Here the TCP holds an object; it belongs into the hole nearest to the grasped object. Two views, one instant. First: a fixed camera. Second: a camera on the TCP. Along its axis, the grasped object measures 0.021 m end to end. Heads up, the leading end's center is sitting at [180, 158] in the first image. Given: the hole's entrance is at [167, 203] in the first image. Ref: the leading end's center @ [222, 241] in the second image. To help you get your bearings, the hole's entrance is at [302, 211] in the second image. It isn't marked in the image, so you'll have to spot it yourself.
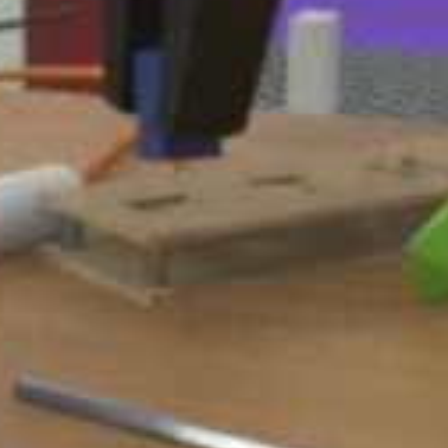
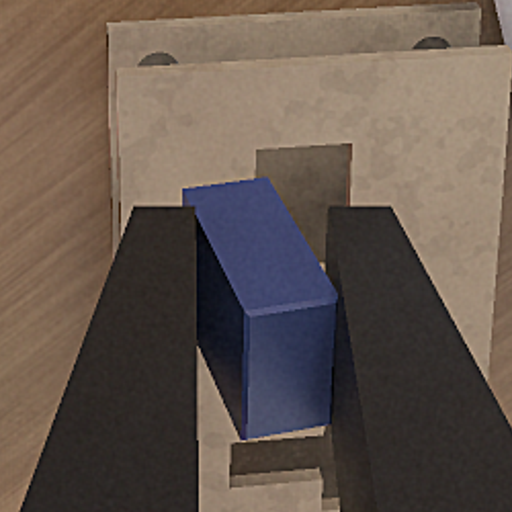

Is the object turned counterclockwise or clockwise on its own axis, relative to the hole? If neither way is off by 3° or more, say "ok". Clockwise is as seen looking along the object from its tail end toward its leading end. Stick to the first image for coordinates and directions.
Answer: ok

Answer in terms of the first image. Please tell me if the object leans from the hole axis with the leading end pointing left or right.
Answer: Right

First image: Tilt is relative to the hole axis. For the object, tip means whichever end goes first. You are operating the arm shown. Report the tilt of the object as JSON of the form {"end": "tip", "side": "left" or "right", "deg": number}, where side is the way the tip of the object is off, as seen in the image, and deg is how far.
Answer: {"end": "tip", "side": "right", "deg": 3}

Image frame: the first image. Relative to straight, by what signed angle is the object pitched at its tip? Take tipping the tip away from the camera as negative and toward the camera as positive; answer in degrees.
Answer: +8°

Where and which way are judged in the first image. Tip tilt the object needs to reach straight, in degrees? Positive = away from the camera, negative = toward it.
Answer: +8°

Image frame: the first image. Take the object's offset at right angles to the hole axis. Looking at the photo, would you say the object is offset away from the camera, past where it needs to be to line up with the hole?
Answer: No
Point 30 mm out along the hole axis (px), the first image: [170, 57]
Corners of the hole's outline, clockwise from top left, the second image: [255, 149], [352, 143], [347, 271], [254, 278]
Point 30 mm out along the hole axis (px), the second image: [364, 377]
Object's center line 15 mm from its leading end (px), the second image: [268, 330]
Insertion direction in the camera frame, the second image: [-0.13, -0.38, 0.92]
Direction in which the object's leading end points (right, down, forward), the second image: [-0.26, -0.41, 0.87]
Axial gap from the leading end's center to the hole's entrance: 11.9 mm
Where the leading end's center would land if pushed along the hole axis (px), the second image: [206, 183]
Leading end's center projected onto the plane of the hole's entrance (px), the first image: [179, 217]

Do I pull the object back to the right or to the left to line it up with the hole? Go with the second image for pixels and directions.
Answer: right

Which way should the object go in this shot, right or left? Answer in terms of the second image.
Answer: It should go right.

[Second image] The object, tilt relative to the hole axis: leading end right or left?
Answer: Left

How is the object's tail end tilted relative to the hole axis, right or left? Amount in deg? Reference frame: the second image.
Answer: 7° right
